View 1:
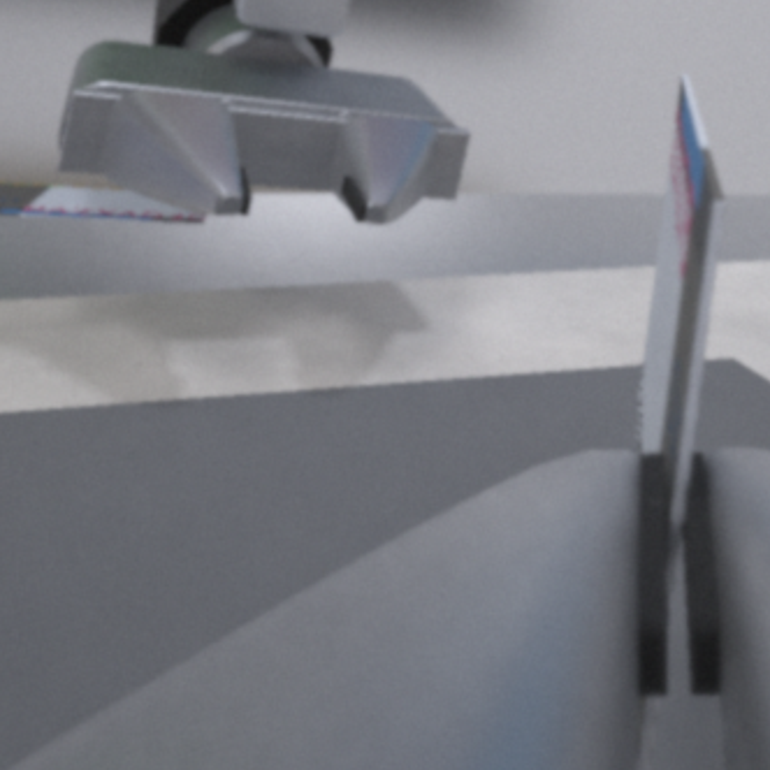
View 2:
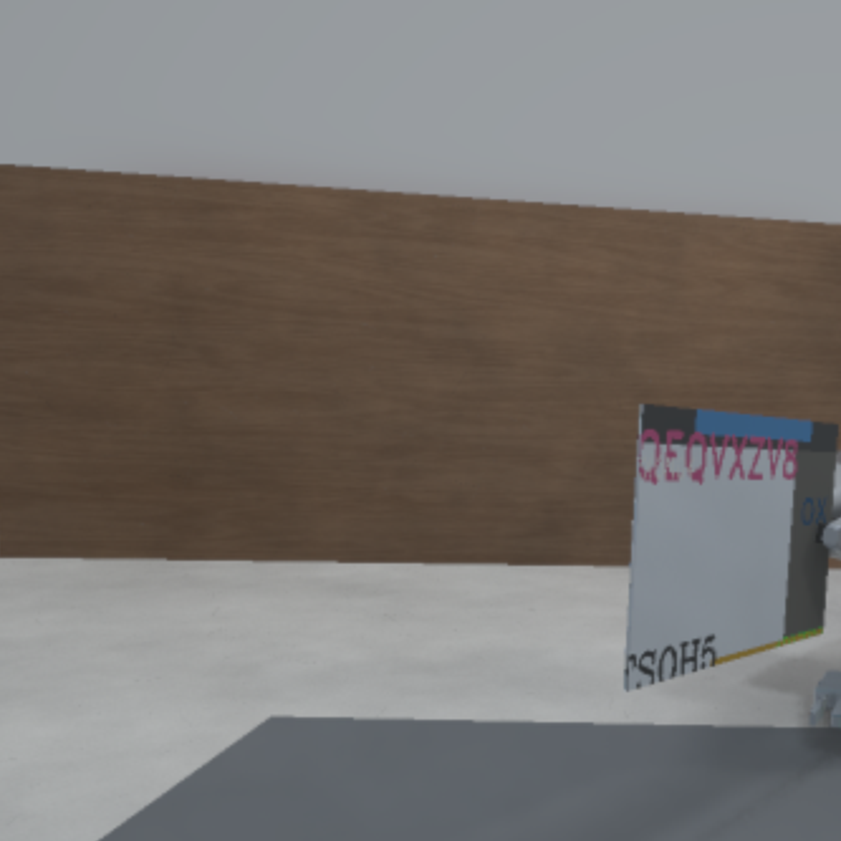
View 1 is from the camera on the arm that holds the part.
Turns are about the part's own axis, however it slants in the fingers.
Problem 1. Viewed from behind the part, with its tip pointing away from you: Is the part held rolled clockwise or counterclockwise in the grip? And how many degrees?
7.5 deg clockwise
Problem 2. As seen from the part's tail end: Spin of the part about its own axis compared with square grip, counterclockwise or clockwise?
Clockwise
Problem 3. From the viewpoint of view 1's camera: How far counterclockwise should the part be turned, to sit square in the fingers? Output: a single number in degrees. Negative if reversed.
+7.5
